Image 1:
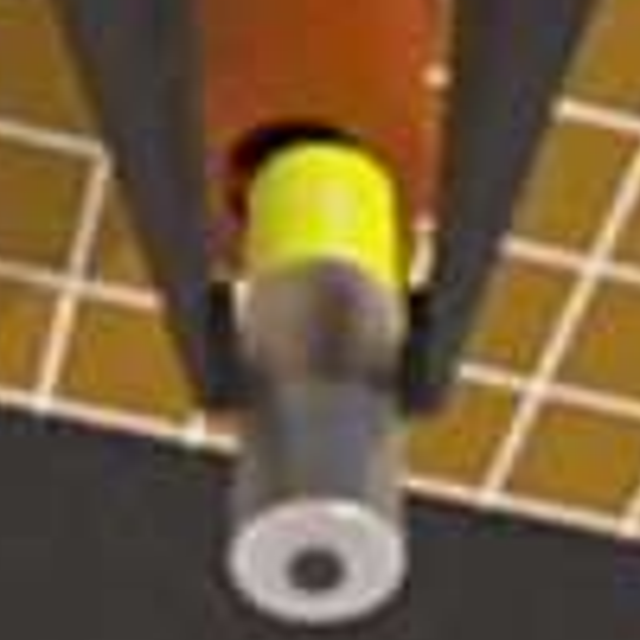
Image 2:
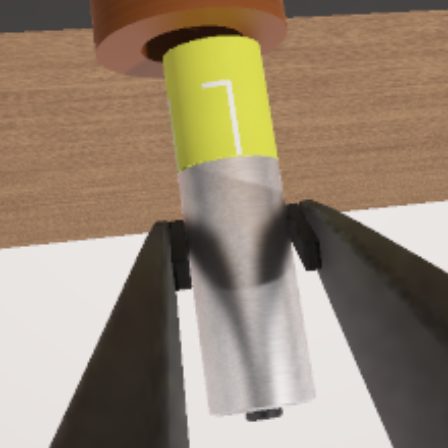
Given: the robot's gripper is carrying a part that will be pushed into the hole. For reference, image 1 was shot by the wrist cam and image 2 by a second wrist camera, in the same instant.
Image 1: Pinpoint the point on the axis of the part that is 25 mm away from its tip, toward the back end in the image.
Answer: (319, 366)

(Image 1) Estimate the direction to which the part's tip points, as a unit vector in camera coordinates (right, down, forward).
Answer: [0.03, -0.68, 0.73]

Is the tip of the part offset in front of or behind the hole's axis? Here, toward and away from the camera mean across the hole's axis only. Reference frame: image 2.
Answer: Behind

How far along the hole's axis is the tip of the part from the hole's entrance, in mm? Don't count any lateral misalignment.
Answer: 0.3 mm

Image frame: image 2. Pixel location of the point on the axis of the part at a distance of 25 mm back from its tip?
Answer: (235, 220)

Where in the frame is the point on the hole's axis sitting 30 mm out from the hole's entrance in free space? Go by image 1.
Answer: (289, 372)

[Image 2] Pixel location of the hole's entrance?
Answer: (192, 45)

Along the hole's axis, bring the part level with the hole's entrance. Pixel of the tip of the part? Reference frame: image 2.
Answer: (210, 48)

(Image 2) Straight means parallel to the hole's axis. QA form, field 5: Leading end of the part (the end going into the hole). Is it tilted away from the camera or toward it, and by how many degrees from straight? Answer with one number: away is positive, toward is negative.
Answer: -1.6°

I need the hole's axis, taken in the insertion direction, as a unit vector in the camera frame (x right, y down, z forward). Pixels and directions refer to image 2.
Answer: [-0.15, -0.94, 0.32]

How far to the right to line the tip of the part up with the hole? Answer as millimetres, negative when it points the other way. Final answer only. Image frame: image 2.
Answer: -2.5

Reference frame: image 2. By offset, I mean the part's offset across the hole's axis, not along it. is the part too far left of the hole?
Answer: no

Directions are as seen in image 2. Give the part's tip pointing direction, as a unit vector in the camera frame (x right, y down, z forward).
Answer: [-0.15, -0.94, 0.29]

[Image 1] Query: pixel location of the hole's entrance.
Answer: (295, 180)

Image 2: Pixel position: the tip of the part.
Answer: (210, 50)

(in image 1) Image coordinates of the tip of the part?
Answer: (320, 202)

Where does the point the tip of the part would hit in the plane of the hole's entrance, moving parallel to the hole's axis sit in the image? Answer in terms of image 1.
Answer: (320, 200)
